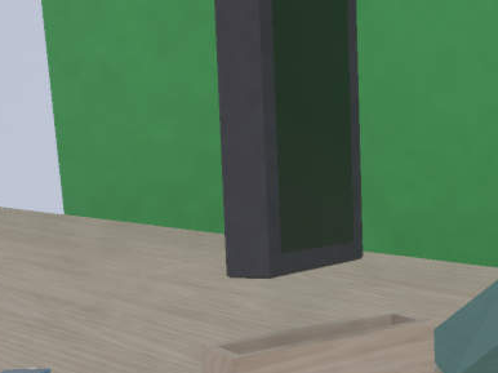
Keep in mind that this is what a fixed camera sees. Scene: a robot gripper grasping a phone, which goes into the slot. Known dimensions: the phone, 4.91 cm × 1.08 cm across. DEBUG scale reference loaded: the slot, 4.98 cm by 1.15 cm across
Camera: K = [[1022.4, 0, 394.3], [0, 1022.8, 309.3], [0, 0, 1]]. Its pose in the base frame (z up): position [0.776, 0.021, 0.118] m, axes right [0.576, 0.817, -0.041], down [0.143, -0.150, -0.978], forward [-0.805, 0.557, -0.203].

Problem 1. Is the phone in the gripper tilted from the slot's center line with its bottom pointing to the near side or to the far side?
Near side
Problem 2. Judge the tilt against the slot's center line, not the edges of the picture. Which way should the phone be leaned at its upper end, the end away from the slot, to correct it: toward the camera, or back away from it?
Toward the camera
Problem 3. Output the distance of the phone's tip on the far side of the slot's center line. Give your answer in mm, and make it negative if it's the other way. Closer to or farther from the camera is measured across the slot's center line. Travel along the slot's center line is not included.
+2.1
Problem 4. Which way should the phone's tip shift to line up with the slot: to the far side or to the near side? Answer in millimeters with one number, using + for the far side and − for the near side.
-2.1
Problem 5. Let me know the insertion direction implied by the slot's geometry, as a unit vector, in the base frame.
[0.00, 0.00, -1.00]
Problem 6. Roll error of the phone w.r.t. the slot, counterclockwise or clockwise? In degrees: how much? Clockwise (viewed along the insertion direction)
Counterclockwise, 32 deg
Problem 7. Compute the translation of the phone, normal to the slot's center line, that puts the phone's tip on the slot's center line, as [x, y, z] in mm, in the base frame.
[3.8, 2.4, 0.0]
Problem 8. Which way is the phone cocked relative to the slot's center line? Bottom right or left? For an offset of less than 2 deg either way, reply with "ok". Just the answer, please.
ok
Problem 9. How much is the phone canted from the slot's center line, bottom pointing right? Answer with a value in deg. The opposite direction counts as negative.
-1
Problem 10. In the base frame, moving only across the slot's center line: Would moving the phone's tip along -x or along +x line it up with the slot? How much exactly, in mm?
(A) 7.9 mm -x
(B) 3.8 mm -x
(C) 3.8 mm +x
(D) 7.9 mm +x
C
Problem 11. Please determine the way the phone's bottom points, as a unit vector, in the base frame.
[0.04, -0.05, -1.00]
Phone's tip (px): (300, 267)
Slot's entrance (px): (321, 332)
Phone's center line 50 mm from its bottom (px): (293, 54)
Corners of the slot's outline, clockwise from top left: (216, 345), (391, 313), (417, 320), (239, 354)
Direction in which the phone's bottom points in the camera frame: [0.02, 0.99, 0.14]
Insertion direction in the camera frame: [0.04, 0.98, 0.20]
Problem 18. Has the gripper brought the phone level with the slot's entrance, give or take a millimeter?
No
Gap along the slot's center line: 15.7 mm
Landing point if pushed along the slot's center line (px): (304, 331)
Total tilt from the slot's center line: 4 deg
